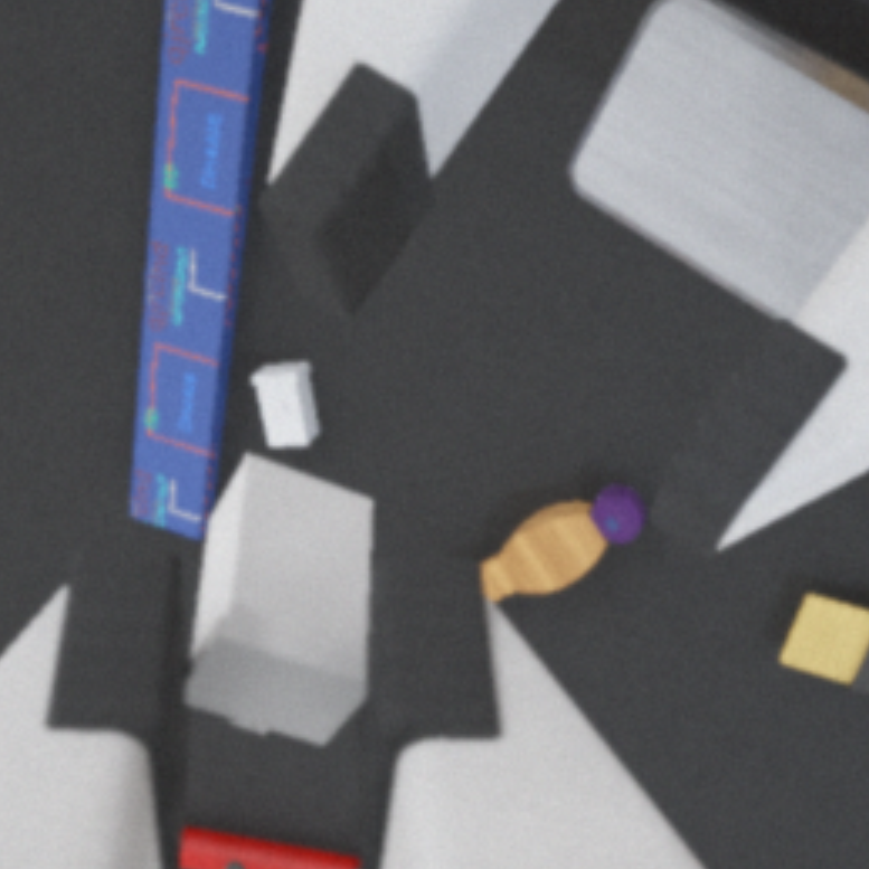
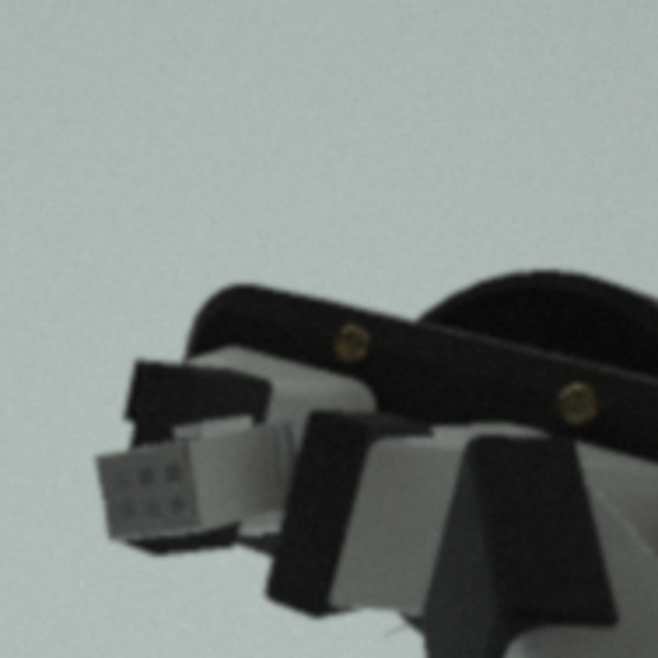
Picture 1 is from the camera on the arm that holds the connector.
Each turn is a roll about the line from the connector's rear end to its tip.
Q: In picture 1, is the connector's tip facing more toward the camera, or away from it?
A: away
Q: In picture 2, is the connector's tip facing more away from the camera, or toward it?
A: toward
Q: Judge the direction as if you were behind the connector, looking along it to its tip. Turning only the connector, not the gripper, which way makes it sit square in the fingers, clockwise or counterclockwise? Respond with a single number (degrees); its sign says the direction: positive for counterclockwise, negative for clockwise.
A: 23
